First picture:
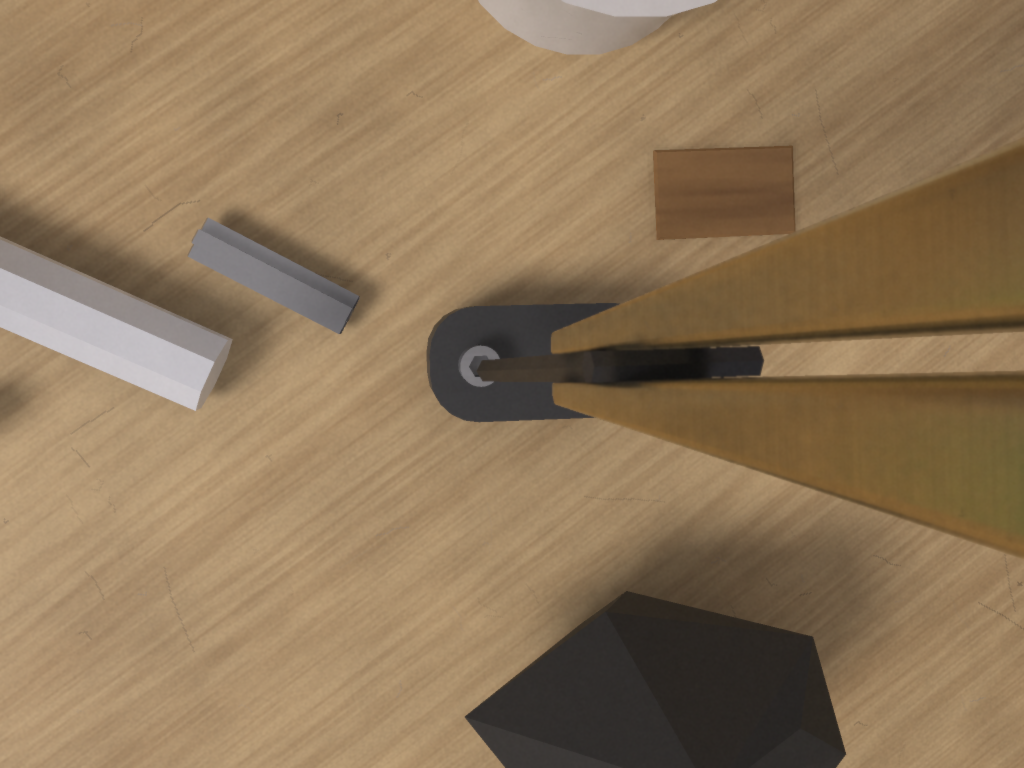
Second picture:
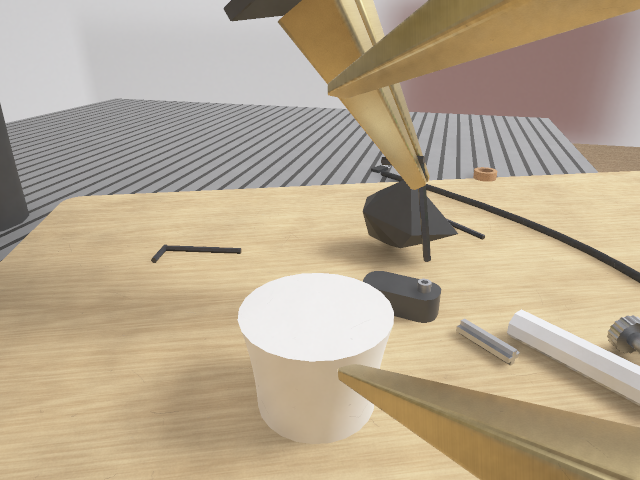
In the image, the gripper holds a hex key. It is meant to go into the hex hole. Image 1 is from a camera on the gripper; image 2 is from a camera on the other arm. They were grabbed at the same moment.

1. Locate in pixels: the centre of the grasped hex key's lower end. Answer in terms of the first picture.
[488, 370]

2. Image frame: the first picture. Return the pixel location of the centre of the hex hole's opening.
[480, 366]

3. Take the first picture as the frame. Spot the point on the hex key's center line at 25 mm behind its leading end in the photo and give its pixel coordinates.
[527, 369]

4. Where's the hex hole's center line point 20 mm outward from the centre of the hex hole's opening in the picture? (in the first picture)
[491, 372]

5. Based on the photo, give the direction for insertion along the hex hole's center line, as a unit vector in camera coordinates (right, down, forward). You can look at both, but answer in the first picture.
[-0.14, -0.07, 0.99]

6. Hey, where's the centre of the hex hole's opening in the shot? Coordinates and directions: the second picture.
[424, 282]

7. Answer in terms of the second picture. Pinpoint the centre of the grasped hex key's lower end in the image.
[427, 260]

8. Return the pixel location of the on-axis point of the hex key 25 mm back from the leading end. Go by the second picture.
[424, 219]

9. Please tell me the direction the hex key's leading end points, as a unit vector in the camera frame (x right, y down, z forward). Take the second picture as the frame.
[0.16, 0.90, 0.41]

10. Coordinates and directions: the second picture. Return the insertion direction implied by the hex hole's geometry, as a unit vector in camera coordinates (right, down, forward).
[0.00, 0.91, 0.42]

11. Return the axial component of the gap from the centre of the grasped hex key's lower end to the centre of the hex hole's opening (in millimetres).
13.9

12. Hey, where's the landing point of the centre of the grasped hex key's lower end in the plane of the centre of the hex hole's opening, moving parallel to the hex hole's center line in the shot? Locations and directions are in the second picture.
[424, 282]

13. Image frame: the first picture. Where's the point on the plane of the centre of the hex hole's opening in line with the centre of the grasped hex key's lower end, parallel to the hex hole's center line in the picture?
[480, 366]

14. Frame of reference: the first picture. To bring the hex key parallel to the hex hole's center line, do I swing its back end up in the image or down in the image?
down

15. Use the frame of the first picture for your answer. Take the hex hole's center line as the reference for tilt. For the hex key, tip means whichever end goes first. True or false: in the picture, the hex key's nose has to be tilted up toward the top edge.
True

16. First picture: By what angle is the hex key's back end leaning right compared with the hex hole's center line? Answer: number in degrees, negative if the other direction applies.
8

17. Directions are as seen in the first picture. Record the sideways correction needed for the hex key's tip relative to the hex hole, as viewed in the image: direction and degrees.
Right, 8°

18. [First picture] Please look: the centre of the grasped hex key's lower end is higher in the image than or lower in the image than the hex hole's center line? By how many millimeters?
0.1 mm lower

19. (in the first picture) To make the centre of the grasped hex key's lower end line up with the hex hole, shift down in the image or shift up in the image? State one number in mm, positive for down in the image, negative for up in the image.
-0.1
